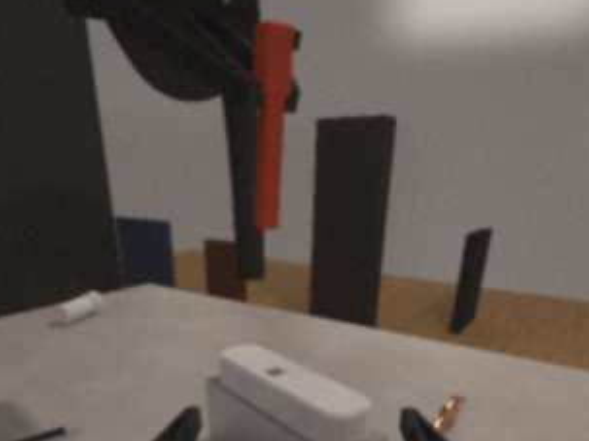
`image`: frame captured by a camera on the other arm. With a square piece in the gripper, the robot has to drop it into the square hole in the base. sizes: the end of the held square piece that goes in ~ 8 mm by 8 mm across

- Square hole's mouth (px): [274, 371]
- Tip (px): [266, 227]
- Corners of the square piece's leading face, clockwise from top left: [255, 226], [270, 225], [278, 229], [262, 230]
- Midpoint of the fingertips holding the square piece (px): [274, 99]
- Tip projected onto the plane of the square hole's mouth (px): [267, 374]
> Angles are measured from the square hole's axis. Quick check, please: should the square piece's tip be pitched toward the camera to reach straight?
Yes
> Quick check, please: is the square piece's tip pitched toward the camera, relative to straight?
No
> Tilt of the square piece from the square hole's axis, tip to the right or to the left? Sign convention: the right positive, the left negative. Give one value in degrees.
-3
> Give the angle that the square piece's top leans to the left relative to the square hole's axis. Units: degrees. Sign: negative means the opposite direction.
-3
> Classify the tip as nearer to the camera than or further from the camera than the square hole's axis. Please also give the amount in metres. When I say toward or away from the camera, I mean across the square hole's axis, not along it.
Unclear from this view: somewhere between 0.0090 m nearer and 0.0020 m further. A closer look or another angle would help.
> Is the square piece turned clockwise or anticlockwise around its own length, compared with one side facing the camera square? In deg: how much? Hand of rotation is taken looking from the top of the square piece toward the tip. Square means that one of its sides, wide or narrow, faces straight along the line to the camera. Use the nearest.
Hard to tell from this view: probably between 2° clockwise and 50° anticlockwise. A closer look or another angle would help.
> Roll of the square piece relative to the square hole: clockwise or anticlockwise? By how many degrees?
Unclear from this view: somewhere between 53° clockwise and 1° clockwise. I'd look again from closer, or from another side.
